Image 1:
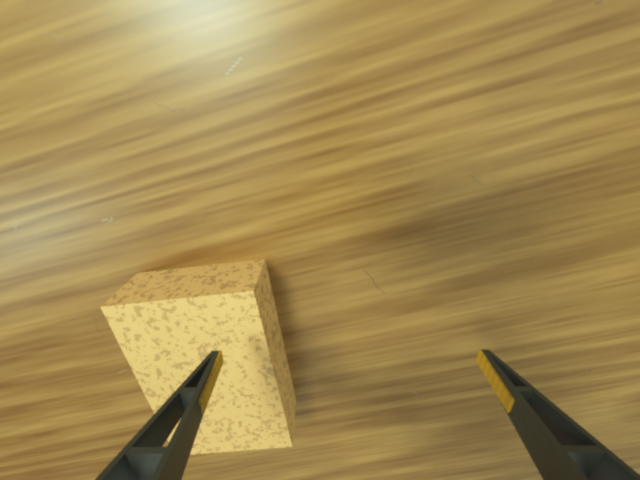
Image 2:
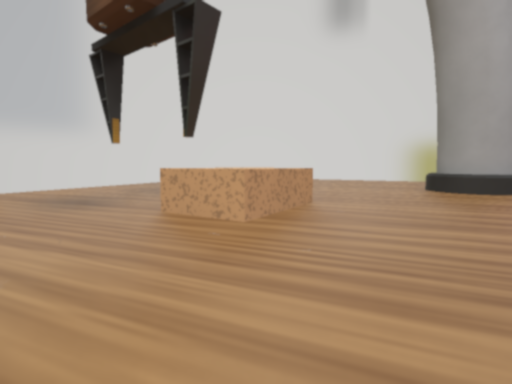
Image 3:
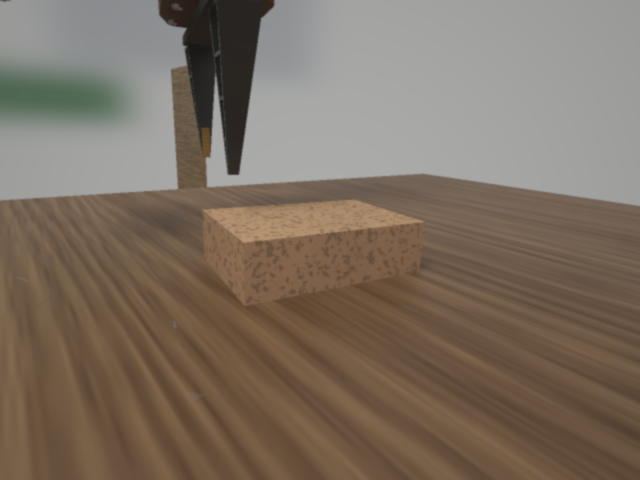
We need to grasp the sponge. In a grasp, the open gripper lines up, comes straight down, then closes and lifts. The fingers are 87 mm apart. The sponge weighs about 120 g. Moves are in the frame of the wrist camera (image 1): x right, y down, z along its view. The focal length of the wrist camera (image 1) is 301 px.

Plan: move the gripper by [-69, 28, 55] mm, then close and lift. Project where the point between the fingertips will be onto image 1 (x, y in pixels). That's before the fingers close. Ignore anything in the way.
[207, 369]

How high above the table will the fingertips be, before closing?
6 mm

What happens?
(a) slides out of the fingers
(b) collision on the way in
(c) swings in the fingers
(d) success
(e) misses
d

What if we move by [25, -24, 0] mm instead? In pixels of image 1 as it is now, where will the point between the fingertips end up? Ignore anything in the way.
[423, 284]

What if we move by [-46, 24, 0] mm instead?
[215, 424]

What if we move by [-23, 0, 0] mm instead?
[282, 355]
